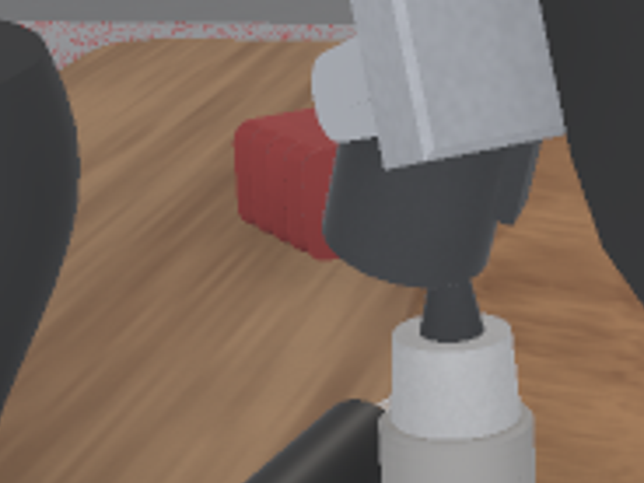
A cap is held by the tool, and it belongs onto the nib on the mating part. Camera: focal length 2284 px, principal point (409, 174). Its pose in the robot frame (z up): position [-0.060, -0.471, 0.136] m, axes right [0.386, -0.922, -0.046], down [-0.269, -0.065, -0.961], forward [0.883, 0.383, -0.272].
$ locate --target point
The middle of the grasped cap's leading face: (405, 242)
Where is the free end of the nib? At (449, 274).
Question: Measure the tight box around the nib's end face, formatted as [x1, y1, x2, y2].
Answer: [429, 268, 469, 281]
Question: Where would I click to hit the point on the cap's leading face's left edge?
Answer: (321, 229)
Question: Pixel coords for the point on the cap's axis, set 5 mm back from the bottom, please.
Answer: (413, 203)
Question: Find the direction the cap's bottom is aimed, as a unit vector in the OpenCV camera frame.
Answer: [-0.19, 0.85, 0.49]
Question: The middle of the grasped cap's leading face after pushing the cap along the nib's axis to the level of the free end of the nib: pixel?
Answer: (406, 269)
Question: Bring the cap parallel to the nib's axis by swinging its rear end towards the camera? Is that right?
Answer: No
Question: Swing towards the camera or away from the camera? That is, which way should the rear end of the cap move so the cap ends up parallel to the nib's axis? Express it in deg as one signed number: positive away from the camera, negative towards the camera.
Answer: 14
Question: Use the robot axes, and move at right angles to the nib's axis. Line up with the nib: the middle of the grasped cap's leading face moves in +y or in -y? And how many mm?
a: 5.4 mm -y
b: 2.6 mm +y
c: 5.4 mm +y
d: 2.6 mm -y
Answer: a
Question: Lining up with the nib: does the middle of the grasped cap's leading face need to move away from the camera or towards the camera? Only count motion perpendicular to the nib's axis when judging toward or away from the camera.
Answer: Towards
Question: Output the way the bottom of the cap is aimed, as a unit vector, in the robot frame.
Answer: [0.13, 0.30, -0.94]
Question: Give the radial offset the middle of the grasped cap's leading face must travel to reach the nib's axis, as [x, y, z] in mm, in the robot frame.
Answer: [-0.6, -5.4, 0.0]
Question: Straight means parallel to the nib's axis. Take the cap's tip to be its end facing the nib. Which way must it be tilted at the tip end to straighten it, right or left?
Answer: right
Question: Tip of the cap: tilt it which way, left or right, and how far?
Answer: 13° to the right
